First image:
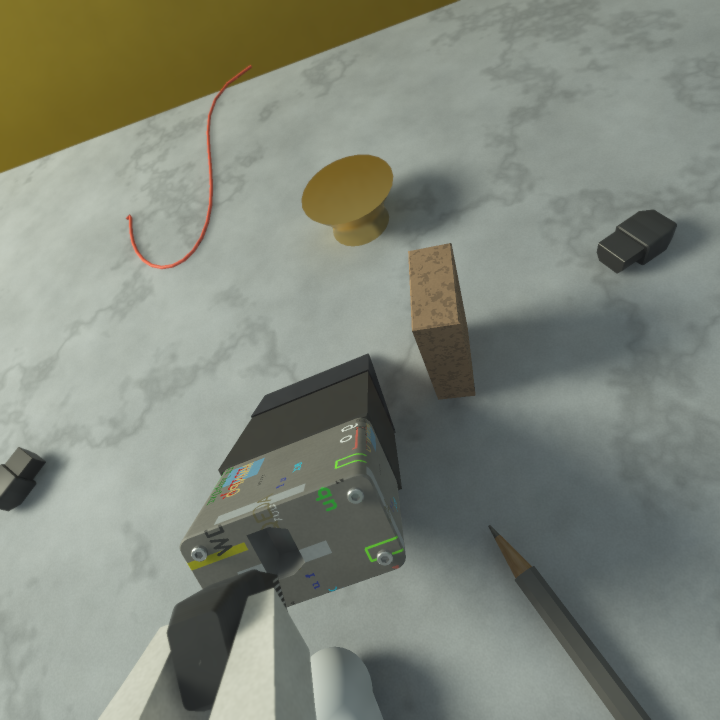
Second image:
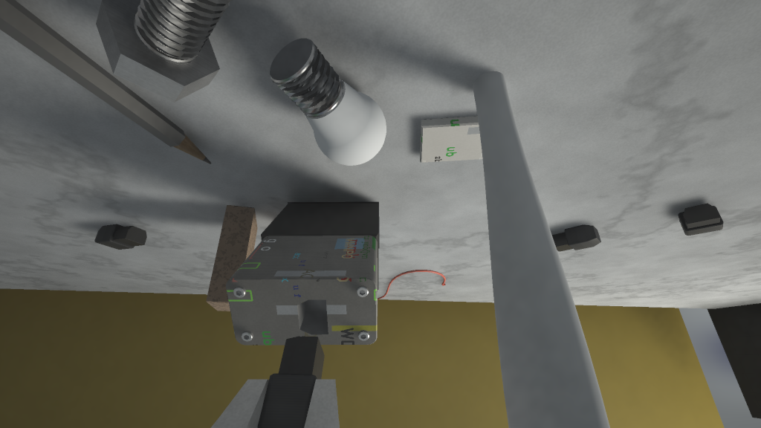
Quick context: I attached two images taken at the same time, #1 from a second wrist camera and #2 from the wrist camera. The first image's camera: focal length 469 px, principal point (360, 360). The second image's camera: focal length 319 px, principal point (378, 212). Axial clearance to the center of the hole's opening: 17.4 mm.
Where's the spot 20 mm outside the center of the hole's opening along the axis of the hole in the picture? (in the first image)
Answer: (262, 607)
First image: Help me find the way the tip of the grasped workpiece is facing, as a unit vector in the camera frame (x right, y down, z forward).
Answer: [0.16, 0.19, 0.97]
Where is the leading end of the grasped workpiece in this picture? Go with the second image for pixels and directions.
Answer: (305, 345)
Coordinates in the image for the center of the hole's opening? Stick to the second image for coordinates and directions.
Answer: (312, 317)
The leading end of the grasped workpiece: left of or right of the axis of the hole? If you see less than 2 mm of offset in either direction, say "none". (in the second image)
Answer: none
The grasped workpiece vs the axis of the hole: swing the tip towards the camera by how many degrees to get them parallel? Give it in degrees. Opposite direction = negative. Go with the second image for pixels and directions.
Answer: -26
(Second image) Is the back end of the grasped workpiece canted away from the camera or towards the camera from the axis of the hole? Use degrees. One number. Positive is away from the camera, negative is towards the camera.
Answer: 26
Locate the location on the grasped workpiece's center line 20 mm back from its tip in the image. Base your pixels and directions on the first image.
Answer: (228, 636)
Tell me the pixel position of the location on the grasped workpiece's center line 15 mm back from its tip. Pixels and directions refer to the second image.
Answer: (296, 394)
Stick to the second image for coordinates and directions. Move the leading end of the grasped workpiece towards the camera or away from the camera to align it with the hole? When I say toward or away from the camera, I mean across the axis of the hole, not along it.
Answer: Away
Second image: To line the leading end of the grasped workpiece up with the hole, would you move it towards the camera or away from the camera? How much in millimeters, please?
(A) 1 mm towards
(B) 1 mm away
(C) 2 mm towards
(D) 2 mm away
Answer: D
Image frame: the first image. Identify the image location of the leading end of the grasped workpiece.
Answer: (263, 605)
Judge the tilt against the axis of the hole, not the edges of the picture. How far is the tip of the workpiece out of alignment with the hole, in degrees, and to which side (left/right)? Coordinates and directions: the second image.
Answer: 6 degrees, left
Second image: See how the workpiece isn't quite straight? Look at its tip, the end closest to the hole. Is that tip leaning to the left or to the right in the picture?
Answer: Left
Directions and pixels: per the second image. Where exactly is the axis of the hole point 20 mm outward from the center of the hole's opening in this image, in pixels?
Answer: (301, 355)
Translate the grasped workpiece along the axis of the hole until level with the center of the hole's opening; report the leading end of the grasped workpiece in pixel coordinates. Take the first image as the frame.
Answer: (277, 558)
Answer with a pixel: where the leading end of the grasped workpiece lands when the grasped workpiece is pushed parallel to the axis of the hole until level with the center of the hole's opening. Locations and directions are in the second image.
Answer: (315, 314)
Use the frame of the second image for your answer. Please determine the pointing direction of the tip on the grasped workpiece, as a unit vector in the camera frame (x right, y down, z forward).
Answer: [0.03, -0.72, 0.69]
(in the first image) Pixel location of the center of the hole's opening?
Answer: (277, 552)
